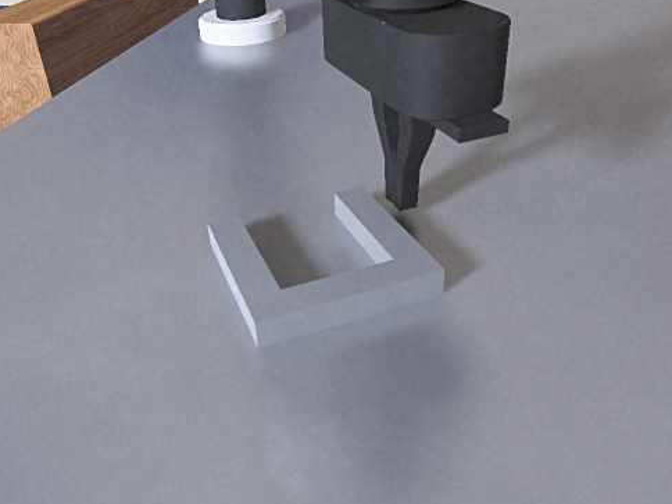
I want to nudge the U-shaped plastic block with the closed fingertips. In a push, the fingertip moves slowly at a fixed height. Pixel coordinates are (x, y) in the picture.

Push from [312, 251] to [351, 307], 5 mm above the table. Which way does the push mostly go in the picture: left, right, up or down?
down

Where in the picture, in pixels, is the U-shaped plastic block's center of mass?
[323, 265]

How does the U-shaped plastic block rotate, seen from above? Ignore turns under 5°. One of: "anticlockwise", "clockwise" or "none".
none
